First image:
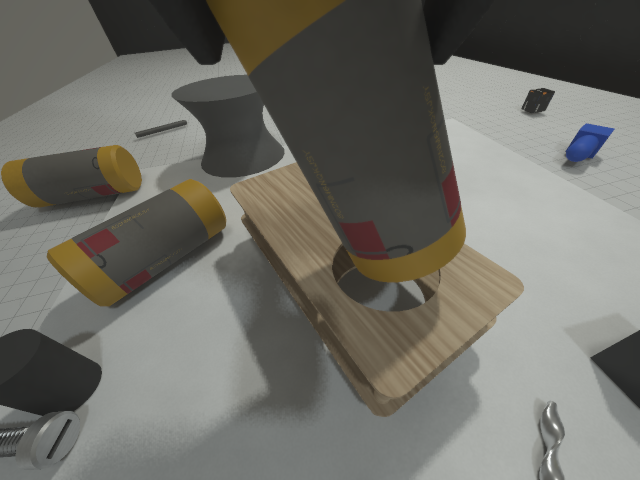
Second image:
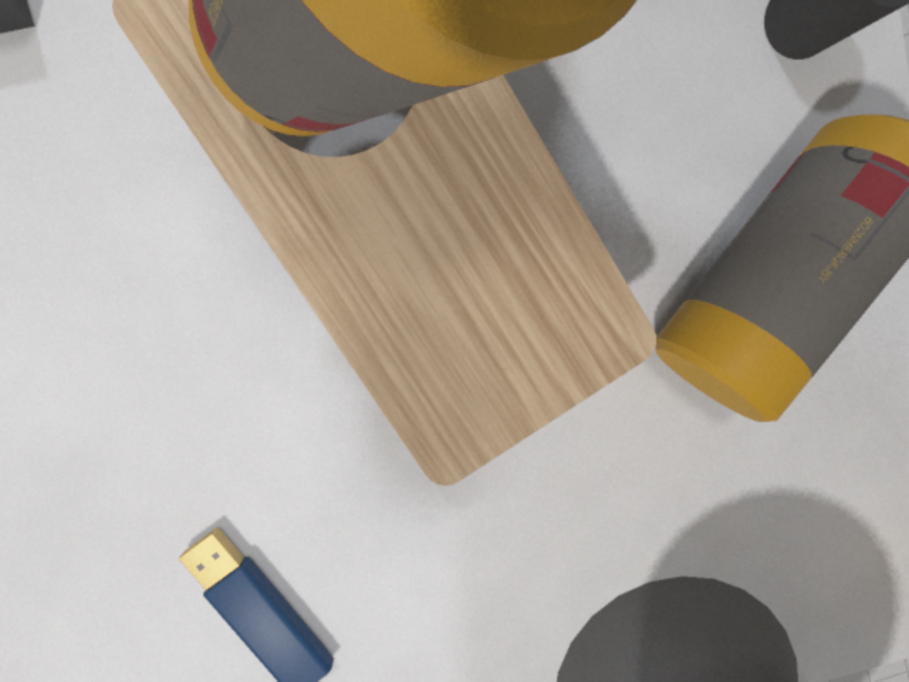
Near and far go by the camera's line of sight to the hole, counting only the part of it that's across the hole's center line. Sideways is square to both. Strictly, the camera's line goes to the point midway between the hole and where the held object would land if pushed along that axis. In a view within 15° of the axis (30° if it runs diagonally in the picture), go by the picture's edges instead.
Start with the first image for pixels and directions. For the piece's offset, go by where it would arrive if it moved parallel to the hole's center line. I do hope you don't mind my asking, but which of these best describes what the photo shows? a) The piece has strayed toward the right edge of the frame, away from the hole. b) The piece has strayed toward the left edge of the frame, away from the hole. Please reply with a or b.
a
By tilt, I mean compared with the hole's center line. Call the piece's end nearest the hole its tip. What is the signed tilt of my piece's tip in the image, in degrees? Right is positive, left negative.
25°
